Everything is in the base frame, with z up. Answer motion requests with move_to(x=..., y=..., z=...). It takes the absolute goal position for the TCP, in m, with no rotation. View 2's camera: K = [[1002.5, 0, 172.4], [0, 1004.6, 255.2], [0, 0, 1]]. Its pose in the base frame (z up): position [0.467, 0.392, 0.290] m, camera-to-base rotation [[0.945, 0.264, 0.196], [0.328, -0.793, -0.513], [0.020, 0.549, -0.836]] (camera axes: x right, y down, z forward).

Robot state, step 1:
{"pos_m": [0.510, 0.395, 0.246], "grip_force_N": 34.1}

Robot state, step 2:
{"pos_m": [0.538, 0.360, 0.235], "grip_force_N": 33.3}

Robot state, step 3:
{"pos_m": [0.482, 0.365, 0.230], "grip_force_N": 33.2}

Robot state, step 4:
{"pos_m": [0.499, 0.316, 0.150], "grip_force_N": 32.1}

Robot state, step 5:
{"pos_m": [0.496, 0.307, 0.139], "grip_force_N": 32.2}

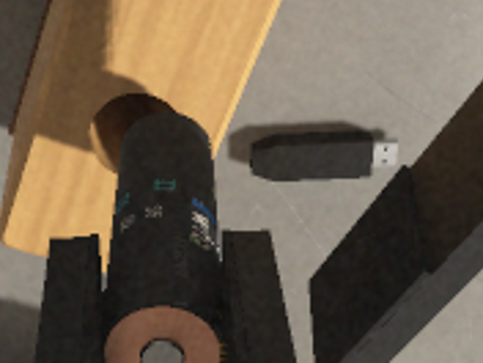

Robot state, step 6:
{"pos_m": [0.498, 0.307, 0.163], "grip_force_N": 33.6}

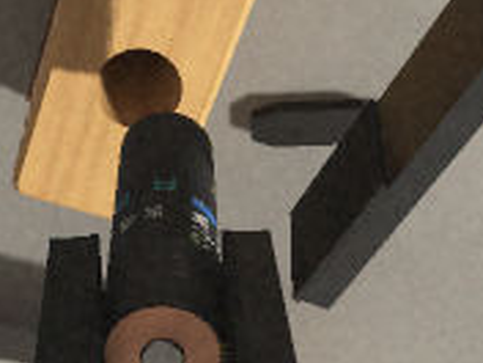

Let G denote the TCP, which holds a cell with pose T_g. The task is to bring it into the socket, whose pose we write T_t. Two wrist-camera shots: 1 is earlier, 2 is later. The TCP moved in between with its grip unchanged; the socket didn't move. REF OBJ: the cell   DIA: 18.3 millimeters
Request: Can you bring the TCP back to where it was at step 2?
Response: move_to(x=0.538, y=0.360, z=0.235)
